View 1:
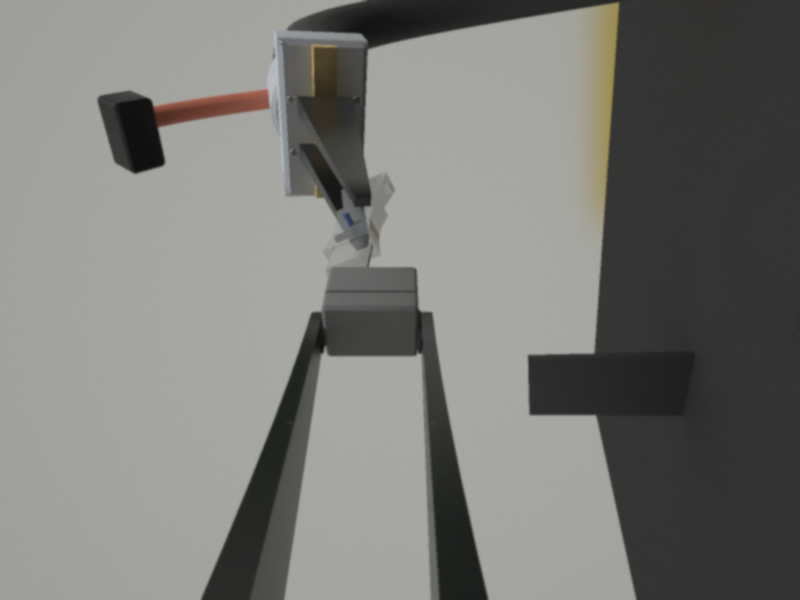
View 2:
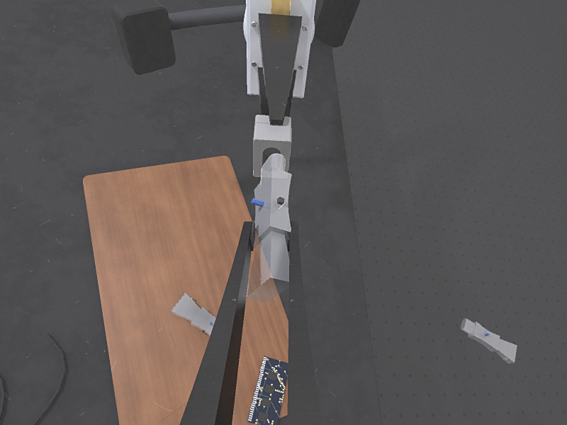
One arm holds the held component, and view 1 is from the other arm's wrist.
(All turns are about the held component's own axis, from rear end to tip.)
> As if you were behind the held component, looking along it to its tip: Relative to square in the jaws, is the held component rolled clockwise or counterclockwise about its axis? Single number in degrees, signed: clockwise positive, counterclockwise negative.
29.7
